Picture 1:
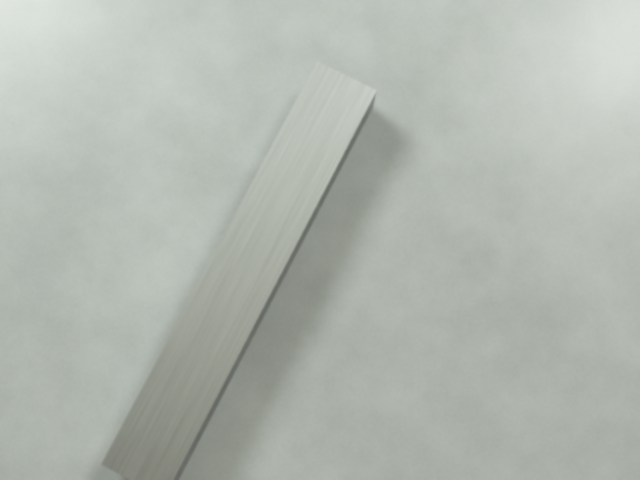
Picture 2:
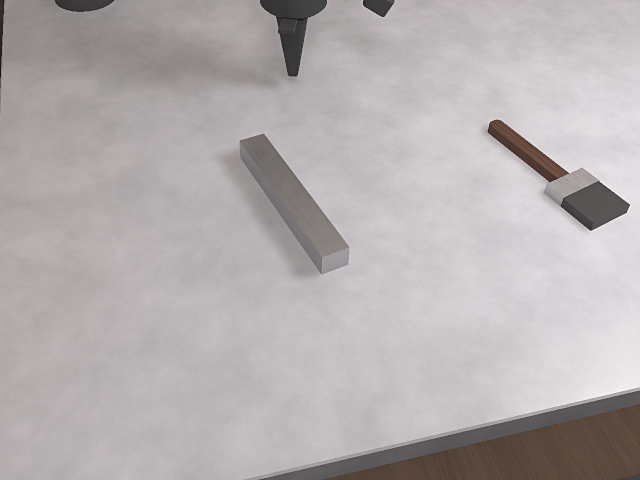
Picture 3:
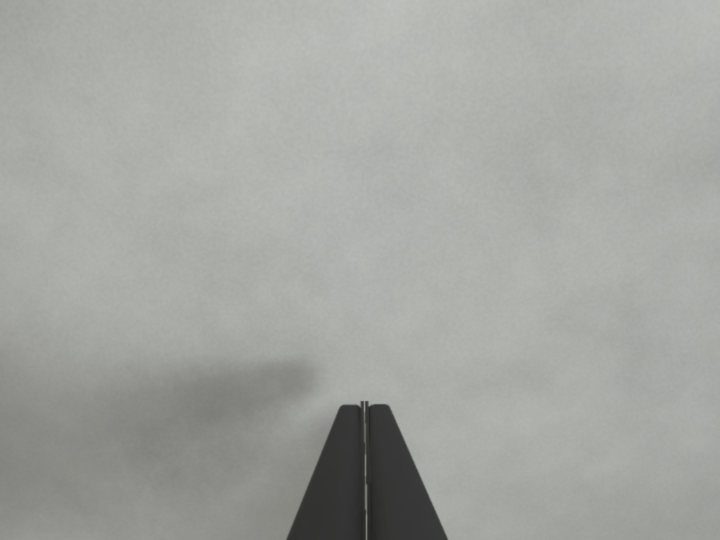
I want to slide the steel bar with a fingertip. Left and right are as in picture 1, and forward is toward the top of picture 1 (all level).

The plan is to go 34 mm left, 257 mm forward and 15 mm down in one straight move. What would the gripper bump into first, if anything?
Nothing
